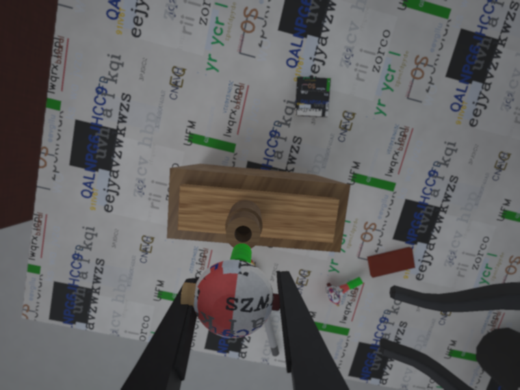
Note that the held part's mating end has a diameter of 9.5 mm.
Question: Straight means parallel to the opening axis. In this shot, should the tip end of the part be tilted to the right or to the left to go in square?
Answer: It should be tilted to the left.

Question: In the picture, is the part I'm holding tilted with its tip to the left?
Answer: No

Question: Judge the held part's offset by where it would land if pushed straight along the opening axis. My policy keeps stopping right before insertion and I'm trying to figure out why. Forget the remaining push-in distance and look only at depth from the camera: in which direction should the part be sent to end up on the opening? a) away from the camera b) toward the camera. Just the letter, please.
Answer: b

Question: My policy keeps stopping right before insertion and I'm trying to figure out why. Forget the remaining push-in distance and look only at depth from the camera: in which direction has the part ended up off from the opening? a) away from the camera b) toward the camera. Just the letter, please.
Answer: a

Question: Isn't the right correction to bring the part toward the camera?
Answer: Yes
